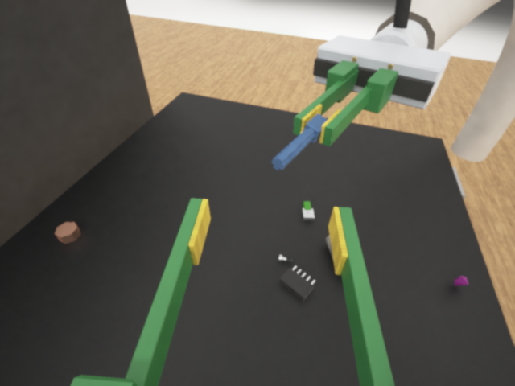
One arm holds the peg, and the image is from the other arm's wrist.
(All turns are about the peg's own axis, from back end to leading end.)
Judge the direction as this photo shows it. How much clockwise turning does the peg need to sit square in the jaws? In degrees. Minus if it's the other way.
-17.3
